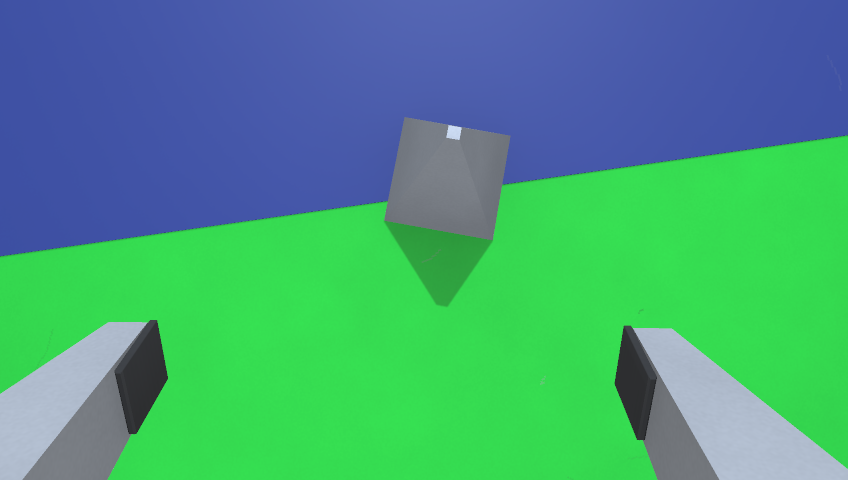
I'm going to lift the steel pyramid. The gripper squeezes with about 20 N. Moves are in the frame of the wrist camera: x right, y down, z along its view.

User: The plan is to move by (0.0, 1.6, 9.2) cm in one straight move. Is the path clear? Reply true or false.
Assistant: true

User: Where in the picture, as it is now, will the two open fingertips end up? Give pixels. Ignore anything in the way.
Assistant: (274, 351) and (535, 354)

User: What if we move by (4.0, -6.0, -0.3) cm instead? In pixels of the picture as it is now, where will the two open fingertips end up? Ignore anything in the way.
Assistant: (376, 21) and (842, 26)

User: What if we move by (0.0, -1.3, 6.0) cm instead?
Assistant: (248, 266) and (554, 270)

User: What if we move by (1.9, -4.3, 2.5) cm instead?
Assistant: (290, 139) and (669, 143)

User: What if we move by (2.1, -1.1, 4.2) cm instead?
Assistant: (312, 275) and (651, 279)
